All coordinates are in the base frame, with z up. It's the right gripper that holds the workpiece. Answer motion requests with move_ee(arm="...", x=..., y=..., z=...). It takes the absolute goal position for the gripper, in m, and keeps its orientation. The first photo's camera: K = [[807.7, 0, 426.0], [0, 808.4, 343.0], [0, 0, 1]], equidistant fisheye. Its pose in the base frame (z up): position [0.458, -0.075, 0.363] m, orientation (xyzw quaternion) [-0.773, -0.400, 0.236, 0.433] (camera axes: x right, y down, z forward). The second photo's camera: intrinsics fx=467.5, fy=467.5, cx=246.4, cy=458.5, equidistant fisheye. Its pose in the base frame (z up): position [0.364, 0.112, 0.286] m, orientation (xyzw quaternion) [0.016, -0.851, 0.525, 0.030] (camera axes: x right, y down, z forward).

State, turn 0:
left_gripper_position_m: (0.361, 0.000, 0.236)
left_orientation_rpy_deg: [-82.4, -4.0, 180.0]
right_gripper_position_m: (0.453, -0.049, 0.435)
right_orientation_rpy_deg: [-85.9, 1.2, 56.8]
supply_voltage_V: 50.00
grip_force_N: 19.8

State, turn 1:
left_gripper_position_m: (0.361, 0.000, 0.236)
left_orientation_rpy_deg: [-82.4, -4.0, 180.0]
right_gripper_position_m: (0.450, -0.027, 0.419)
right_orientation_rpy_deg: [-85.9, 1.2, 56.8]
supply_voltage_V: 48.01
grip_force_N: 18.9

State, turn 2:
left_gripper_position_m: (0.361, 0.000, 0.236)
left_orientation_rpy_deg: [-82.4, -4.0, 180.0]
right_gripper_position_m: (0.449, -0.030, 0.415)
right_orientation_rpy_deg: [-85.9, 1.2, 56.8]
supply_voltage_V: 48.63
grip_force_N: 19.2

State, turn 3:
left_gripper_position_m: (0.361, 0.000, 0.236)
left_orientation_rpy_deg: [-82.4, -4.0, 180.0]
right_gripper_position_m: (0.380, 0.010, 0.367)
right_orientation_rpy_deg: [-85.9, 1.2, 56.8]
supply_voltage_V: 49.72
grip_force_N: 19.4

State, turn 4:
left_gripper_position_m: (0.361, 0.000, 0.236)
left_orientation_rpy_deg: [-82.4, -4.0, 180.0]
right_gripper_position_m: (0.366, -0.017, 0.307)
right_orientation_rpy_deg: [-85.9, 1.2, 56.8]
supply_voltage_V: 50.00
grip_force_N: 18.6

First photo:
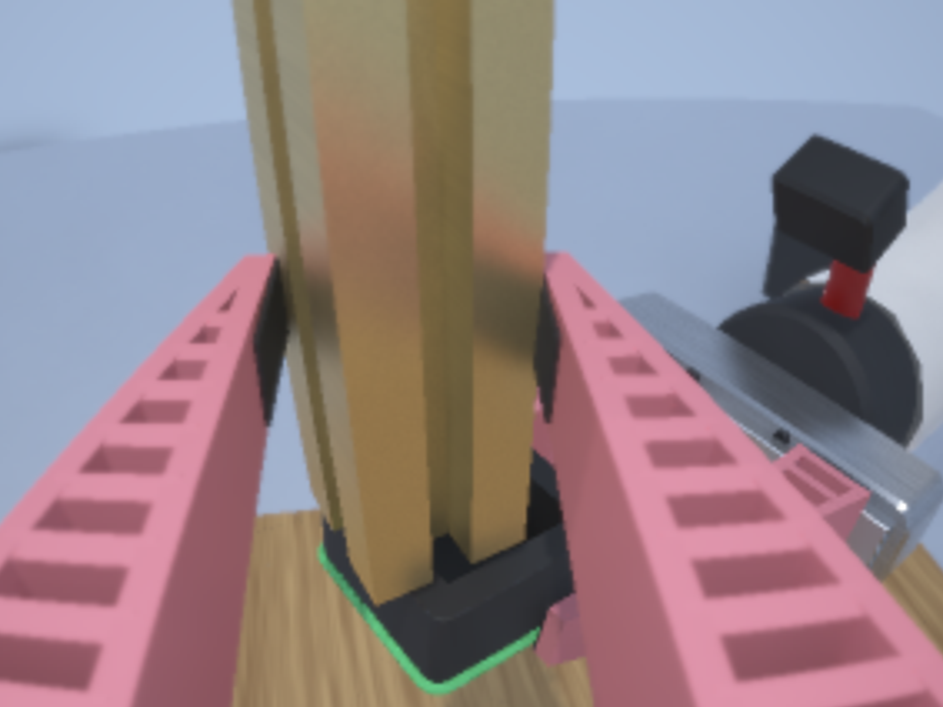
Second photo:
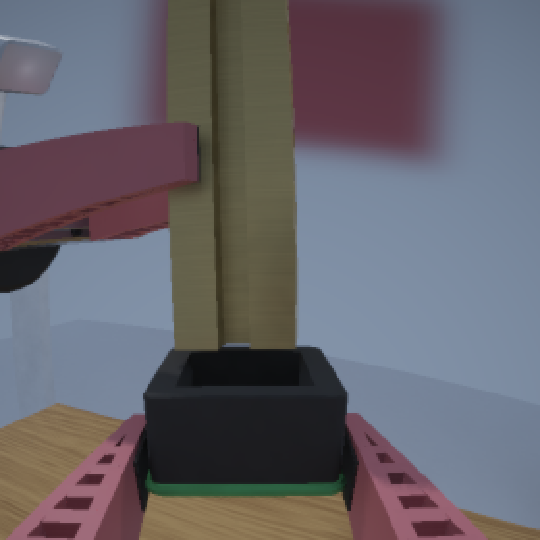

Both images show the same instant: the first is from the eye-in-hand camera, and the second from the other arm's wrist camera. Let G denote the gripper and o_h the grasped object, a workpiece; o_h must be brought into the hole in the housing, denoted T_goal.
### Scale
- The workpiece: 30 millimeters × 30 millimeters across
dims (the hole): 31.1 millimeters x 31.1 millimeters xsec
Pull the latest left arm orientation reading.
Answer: [-82.4, -4.0, 180.0]
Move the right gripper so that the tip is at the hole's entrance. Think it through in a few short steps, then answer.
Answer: Now at (0.366, -0.017, 0.307)
Move by (-0.001, 0.013, -0.004)
x: 0.366 - 0.001 = 0.365
y: -0.017 + 0.013 = -0.004
z: 0.307 - 0.004 = 0.303
Answer: move_ee(arm="right", x=0.365, y=-0.004, z=0.303)
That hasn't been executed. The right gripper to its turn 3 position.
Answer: move_ee(arm="right", x=0.380, y=0.010, z=0.367)
